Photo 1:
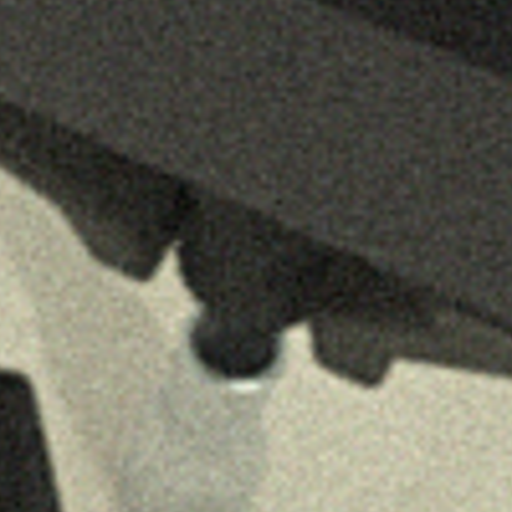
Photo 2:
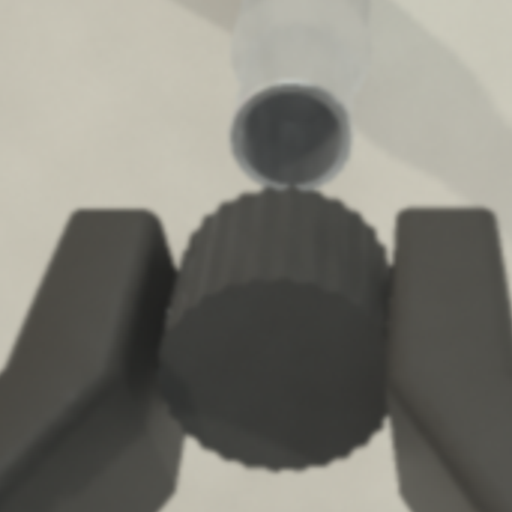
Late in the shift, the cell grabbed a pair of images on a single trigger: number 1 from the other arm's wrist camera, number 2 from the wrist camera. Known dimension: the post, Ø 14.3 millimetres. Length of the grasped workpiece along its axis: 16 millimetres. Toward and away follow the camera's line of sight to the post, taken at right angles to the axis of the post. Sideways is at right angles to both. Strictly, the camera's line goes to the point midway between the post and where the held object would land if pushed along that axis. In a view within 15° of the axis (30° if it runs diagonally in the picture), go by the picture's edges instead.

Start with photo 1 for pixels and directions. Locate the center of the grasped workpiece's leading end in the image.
(259, 258)
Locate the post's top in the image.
(235, 340)
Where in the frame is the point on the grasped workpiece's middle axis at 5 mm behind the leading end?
(267, 235)
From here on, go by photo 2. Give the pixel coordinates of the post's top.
(291, 139)
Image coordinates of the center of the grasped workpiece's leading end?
(286, 281)
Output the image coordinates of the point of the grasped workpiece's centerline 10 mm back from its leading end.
(281, 341)
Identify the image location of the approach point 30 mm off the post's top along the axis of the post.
(277, 279)
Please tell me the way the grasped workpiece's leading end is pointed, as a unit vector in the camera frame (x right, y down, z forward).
[-0.11, -0.51, 0.85]
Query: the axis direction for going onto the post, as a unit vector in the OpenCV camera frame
[-0.11, -0.51, 0.85]
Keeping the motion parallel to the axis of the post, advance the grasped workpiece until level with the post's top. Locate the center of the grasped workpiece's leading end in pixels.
(295, 165)
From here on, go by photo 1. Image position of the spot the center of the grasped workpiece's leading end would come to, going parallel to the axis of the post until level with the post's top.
(225, 360)
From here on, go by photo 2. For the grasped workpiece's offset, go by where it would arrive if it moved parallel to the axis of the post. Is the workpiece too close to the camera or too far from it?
Too far
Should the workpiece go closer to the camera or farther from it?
Closer
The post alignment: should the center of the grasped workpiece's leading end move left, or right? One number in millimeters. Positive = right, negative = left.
-0.8
